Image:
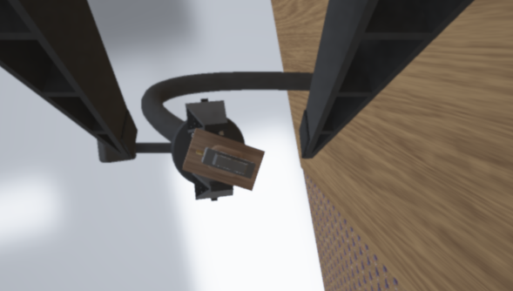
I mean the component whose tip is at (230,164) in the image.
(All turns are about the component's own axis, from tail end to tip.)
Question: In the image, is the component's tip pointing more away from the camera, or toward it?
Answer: Toward

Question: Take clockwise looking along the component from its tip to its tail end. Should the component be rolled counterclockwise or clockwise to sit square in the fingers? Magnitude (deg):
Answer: Counterclockwise, 24 deg

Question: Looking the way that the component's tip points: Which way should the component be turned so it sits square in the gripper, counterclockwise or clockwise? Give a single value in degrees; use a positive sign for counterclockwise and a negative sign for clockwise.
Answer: -24

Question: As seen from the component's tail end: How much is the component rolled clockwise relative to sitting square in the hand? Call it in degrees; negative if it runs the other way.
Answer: -24
